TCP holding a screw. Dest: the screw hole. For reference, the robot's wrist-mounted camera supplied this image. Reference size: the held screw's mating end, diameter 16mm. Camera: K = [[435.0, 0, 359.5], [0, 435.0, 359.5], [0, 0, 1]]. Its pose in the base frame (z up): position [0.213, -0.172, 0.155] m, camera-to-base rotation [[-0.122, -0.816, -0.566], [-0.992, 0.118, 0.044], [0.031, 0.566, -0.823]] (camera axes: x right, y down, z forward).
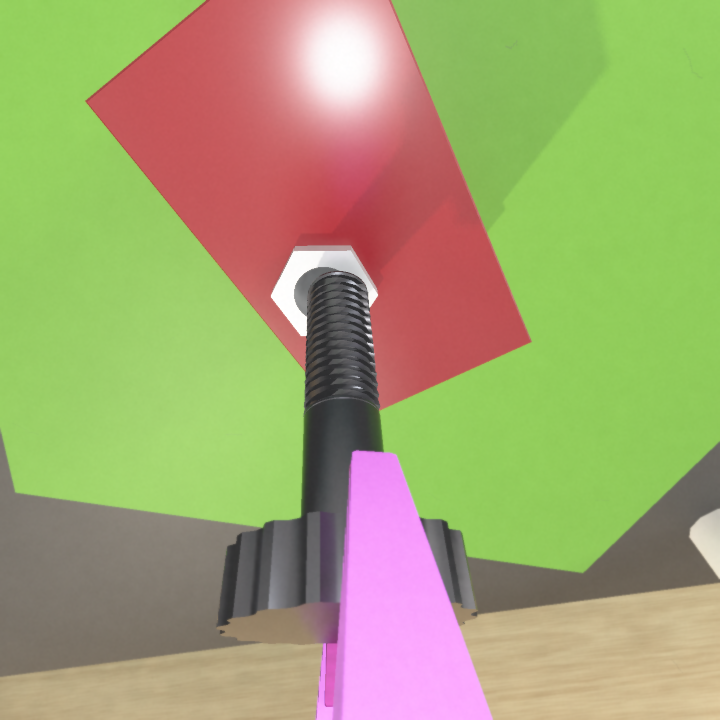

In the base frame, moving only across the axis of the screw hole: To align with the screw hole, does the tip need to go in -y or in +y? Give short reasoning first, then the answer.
Move right ≈ -3.5 mm, along [-0.21, -0.98, 0.00]
Move away from the camera ≈ 2.6 mm, along [-0.98, 0.21, 0.00]
y: -3.5 × -0.98 + 2.6 × 0.21 = 4.0 mm
Answer: +y
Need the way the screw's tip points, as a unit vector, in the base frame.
[0.28, -0.01, -0.96]
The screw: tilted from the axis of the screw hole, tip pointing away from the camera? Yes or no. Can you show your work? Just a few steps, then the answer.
If it were straight, the screw would be seen about 26° from end-on
It's seen about 42° from end-on
Its rear end leans 42 - 26 = 16° away from the camera, so its tip points toward the camera
Answer: no
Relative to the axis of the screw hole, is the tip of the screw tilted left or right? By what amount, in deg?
3° left
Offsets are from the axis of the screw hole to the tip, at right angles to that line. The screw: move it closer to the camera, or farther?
Farther
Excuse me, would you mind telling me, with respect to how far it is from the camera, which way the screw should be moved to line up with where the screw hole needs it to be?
Farther from the camera
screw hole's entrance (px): (324, 295)
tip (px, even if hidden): (337, 293)
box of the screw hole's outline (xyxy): [293, 267, 354, 322]
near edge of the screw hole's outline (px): (325, 266)
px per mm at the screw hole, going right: 3.8
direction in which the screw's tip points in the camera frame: [-0.06, -0.77, 0.63]
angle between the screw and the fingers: 16°
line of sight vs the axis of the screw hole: 26°
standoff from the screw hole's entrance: 3.5 mm
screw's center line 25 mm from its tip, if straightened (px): (336, 345)
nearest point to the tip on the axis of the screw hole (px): (324, 301)
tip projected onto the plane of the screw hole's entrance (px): (338, 287)
